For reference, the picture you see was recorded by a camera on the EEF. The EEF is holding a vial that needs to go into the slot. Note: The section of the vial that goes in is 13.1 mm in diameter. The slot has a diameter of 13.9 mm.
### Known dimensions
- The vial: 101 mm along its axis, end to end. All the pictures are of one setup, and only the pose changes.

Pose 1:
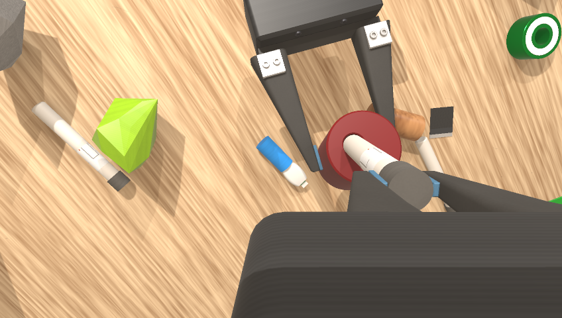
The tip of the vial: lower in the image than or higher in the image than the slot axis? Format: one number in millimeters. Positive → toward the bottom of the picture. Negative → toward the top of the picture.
1
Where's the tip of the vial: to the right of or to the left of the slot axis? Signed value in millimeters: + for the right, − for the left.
-2
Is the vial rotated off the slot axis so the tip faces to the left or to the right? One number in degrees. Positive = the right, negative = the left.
1

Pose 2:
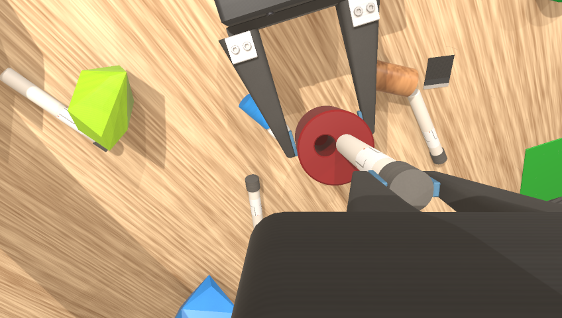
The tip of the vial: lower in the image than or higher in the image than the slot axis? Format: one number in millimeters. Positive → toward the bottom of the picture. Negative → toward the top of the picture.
-1
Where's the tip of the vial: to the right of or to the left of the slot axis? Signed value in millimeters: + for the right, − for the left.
13
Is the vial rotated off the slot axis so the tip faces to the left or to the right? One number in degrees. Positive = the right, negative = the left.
-3

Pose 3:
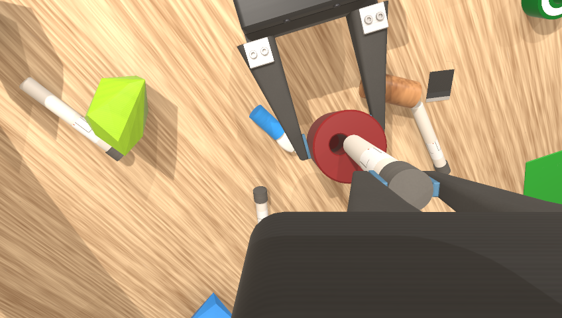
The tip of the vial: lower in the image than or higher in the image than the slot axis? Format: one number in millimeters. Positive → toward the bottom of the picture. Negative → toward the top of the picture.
0
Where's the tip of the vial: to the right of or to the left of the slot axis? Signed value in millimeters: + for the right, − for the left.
7
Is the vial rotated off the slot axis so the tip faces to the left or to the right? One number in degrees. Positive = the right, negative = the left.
1

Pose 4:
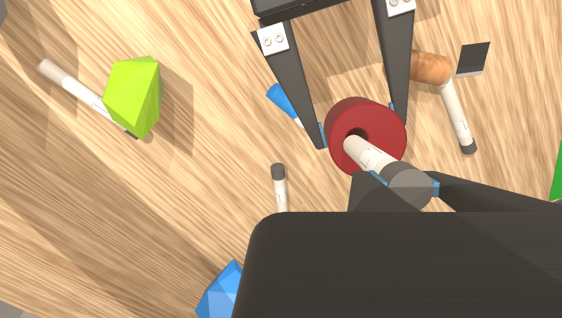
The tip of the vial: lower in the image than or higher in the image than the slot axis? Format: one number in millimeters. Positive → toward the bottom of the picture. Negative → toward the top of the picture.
4
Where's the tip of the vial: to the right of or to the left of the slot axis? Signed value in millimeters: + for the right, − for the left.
-2
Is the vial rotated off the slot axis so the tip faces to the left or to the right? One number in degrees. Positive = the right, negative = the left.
-3
